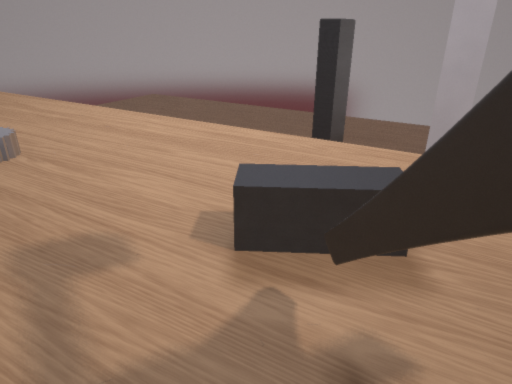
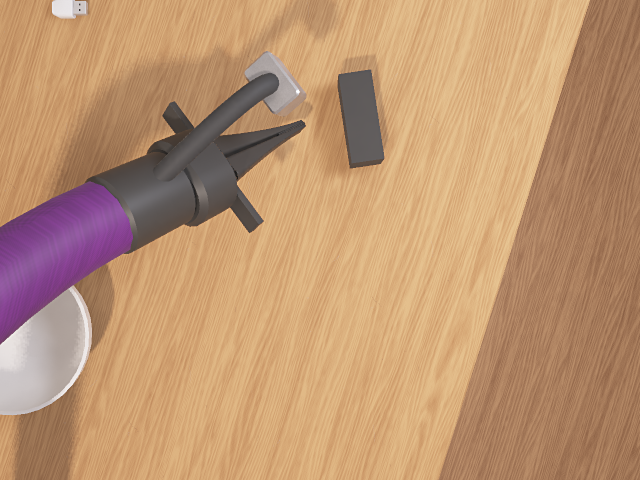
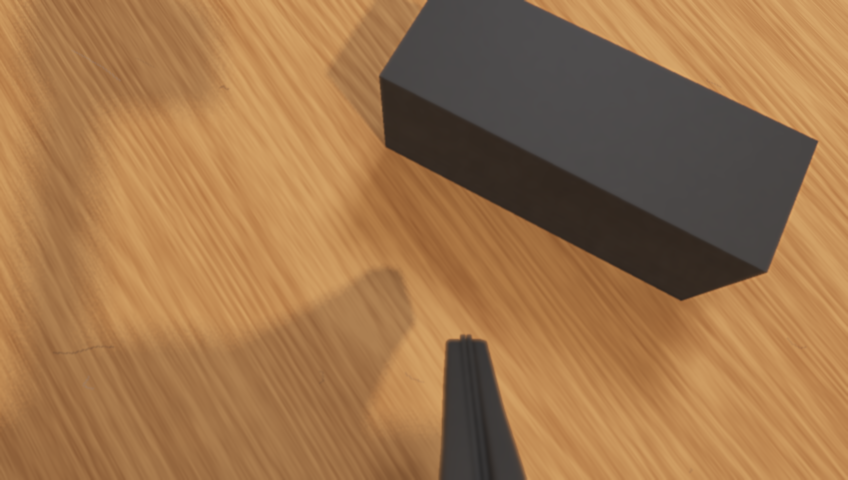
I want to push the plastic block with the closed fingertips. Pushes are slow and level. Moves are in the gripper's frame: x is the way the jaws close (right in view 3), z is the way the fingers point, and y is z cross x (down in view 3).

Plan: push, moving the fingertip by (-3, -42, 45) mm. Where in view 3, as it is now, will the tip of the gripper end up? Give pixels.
(446, 55)

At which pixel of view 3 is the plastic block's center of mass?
(573, 144)

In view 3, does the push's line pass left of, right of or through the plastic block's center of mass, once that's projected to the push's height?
Left of it

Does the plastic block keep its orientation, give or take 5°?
No
